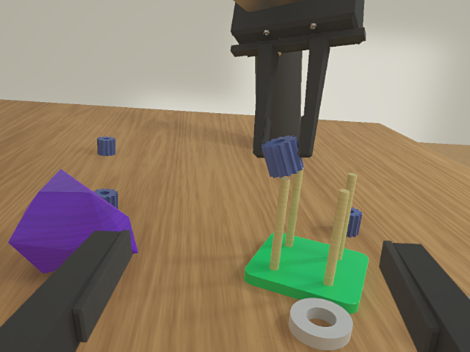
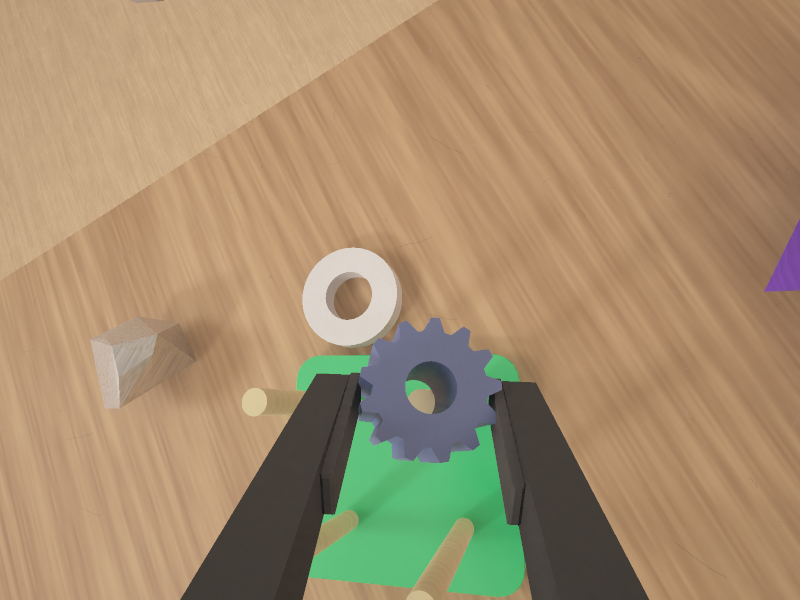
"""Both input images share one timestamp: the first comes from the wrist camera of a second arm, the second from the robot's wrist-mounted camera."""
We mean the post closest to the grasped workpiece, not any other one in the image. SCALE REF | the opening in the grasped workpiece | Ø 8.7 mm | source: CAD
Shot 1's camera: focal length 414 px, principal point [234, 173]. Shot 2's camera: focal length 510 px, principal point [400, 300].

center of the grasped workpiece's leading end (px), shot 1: [286, 171]
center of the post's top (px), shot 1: [285, 178]
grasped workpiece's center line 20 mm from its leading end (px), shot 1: [279, 143]
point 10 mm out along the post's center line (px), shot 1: [287, 164]
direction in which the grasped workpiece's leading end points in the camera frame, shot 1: [0.28, 0.92, 0.27]
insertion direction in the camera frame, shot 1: [-0.08, 0.94, 0.32]
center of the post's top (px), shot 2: [421, 404]
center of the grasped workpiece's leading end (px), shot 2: [414, 401]
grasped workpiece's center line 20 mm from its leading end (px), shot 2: [429, 388]
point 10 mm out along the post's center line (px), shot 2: [411, 404]
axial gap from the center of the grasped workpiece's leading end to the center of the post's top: 5.7 mm
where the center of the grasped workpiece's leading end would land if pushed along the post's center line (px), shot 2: [419, 401]
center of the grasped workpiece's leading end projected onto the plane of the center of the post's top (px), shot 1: [285, 179]
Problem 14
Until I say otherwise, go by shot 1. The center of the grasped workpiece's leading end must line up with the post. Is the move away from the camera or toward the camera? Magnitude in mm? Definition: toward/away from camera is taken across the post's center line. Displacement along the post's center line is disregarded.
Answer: away, 0.7 mm
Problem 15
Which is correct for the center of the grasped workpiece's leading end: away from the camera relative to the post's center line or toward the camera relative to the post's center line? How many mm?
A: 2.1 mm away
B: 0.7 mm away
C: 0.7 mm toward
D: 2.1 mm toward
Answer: C
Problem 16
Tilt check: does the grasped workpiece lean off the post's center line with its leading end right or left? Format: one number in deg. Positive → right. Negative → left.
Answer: 21.0
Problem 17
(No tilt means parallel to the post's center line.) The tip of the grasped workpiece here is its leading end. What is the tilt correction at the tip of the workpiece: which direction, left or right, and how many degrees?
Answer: Left, 21.0°
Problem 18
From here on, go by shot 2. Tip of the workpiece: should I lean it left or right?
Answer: Right.
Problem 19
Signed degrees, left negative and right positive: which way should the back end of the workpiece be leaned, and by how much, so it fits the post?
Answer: -20.2°
